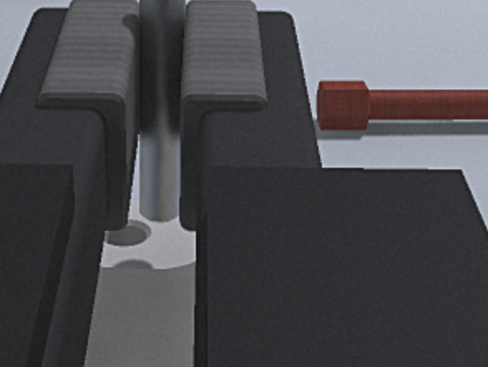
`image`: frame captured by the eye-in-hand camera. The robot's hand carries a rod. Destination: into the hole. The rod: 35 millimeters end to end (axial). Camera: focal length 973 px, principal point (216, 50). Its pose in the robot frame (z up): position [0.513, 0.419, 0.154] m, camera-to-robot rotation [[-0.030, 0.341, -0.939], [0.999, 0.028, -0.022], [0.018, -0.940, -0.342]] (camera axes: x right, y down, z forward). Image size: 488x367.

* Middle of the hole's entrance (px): (125, 232)
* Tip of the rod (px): (160, 214)
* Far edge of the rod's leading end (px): (159, 206)
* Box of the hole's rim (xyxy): [103, 221, 146, 243]
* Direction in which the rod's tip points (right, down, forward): [-0.03, 0.93, 0.37]
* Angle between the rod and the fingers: 93 degrees
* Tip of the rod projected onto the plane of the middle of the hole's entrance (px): (160, 254)
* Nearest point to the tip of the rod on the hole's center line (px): (124, 194)
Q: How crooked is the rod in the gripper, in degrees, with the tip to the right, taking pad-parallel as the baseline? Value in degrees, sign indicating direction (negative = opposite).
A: -1
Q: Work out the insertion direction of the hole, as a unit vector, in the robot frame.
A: [0.00, 0.00, -1.00]
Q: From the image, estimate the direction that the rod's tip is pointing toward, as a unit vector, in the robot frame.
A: [-0.03, -0.02, -1.00]
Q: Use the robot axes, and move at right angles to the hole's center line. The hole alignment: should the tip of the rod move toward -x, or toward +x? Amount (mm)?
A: -x, 6 mm
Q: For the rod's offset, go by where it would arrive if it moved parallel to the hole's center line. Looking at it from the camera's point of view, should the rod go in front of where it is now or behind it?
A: behind
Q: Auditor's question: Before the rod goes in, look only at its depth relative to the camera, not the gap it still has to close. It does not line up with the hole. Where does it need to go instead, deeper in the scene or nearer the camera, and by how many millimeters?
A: Deeper in the scene, 6 mm
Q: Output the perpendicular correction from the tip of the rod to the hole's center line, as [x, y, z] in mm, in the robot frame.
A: [-5.6, -5.7, 0.0]
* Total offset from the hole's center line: 8 mm
